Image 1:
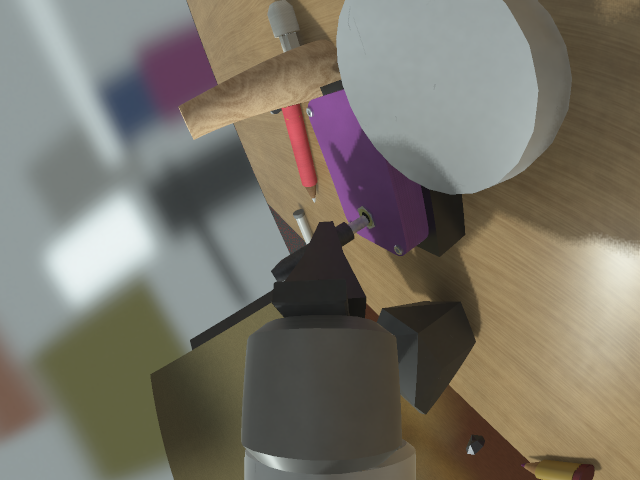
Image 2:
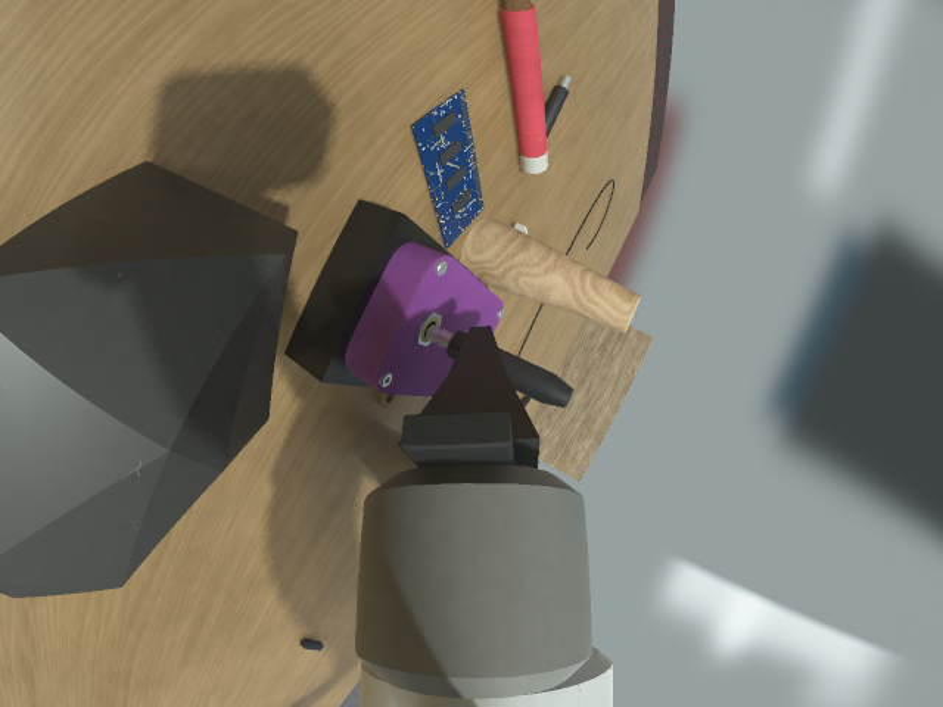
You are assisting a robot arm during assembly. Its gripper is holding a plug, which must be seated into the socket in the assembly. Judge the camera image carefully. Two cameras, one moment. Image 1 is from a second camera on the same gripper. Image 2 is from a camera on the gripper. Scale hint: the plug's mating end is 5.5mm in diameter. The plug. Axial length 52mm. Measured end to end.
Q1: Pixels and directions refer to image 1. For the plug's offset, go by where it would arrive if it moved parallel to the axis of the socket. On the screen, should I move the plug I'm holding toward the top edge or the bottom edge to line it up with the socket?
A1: top
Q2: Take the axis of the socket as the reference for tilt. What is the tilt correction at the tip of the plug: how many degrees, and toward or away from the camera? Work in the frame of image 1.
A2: 2.5° away from the camera
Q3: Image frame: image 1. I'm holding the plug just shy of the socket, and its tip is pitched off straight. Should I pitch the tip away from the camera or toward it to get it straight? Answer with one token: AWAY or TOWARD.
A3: AWAY
